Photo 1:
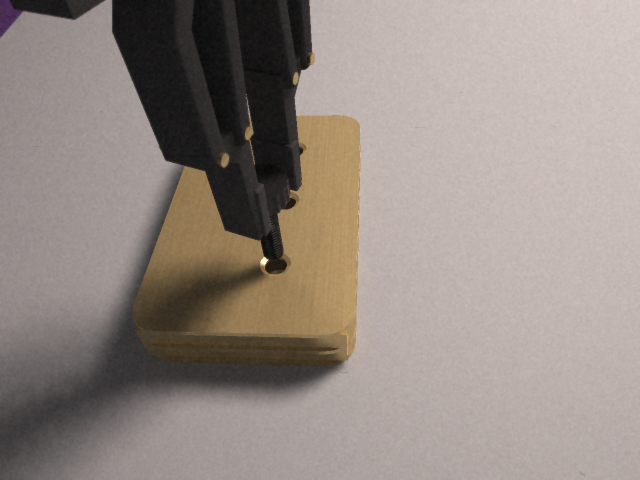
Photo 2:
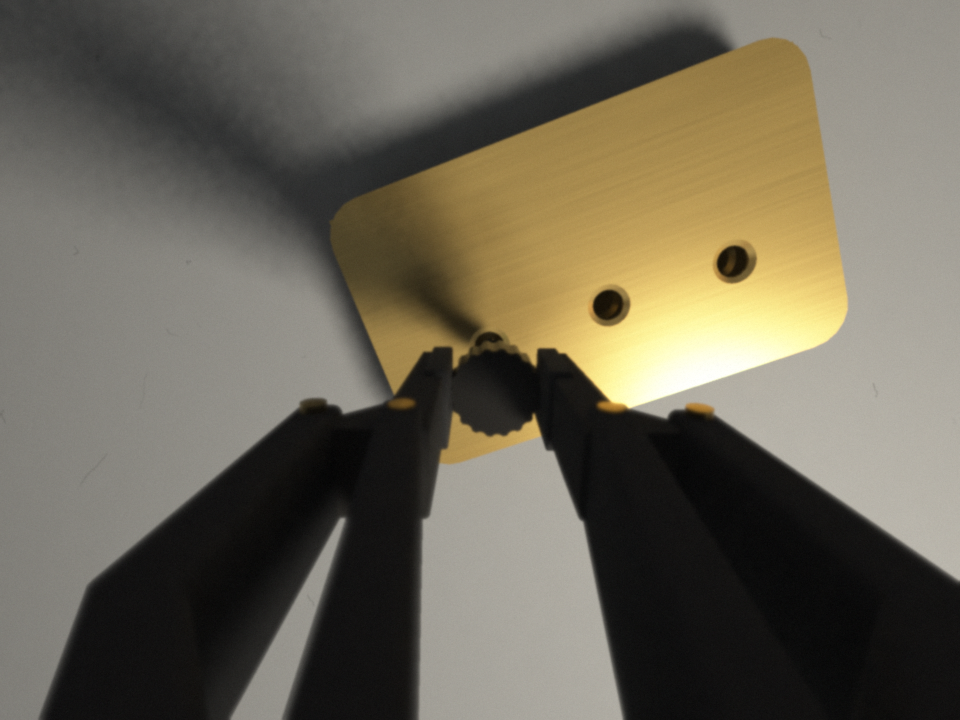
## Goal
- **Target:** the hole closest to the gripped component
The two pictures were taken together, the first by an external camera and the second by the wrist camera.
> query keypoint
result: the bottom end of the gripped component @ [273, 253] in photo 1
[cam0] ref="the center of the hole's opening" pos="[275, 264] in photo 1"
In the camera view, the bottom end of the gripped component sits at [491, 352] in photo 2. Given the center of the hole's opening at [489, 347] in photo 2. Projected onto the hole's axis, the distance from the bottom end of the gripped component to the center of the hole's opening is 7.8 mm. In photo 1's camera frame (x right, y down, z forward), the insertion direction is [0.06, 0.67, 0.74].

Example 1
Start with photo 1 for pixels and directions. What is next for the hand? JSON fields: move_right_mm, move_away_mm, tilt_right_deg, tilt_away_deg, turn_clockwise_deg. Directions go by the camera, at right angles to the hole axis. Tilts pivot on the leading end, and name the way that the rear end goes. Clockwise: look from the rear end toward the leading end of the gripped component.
{"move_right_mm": -0.2, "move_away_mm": -0.3, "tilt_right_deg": 0, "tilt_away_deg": 0, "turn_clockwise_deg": 0}
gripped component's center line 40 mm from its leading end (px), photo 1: [261, 191]
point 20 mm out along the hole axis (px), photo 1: [269, 236]
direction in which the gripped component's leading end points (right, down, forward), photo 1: [0.07, 0.67, 0.74]
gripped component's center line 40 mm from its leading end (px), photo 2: [495, 387]
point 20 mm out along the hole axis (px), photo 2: [491, 361]
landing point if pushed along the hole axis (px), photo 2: [490, 347]
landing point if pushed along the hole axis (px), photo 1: [275, 263]
